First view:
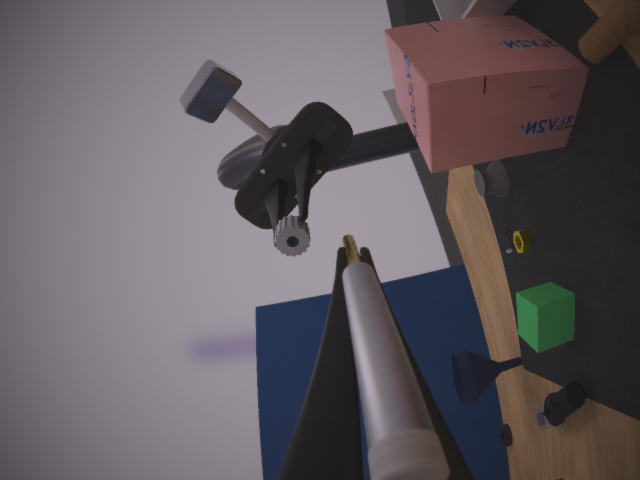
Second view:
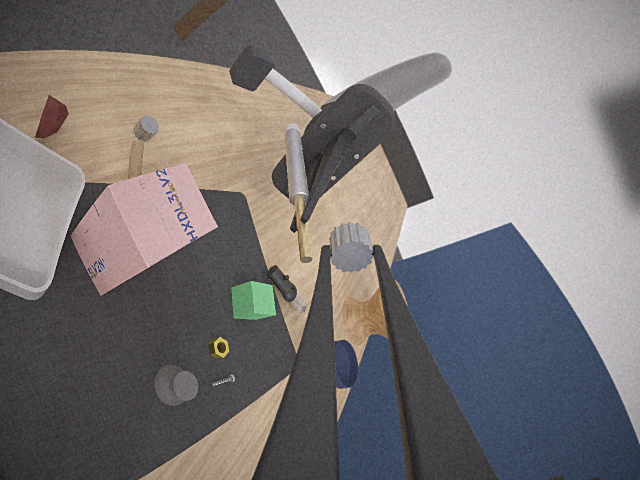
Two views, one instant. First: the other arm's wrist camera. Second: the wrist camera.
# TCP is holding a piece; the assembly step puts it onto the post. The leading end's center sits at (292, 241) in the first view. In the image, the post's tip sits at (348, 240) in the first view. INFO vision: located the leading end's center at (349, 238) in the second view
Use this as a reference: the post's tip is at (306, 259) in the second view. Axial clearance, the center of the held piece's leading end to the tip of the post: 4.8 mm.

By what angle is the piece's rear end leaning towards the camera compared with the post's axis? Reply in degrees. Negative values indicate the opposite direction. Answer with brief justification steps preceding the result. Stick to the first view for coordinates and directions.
Leading end at (292, 241)
10 mm back along its center line: (292, 233)
If it were straight, that would be at (294, 236)
The difference has a component of 3.4 px towards the camera
At about 1.54 px/mm, that's 3.4 / 1.54 = 2.2 mm
Its rear end leans asin(2.2 / 10) = 13° that way, so its leading end points away from the camera
Final answer: +13

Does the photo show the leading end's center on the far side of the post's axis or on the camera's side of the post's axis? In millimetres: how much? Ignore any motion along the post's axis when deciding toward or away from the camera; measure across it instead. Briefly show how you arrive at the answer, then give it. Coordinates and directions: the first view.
The first view: leading end at (292, 241), post at (348, 240)
The second view: leading end at (349, 238), post at (306, 259)
Let g be the gap along the axis, d the offset away from the first view's camera, and s the offset to the right in the first view
s ≈ -32.5 mm
In the first view it looks 8.4 mm out along the axis: 0.32 g - 0.91 d - 0.28 s = 8.4
In the second view it looks -8.5 mm out along the axis: 0.83 g + 0.38 d + 0.41 s = -8.5
Solving: g = 4.7 mm, d = 2.4 mm
Final answer: far side, 2.4 mm

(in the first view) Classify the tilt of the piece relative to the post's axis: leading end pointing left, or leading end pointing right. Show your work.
Leading end at (292, 241)
10 mm back along its center line: (292, 233)
If it were straight, that would be at (294, 236)
The difference has a component of 1.3 px left
At about 1.6 px/mm, that's 1.3 / 1.6 = 0.8 mm
Its rear end leans asin(0.8 / 10) = 5° that way, so its leading end points right
Final answer: right
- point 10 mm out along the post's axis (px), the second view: (308, 274)
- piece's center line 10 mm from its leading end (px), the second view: (351, 251)
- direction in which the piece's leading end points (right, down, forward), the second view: [-0.01, -0.65, 0.76]
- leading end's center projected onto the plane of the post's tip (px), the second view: (348, 231)
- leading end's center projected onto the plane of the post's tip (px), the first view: (291, 244)
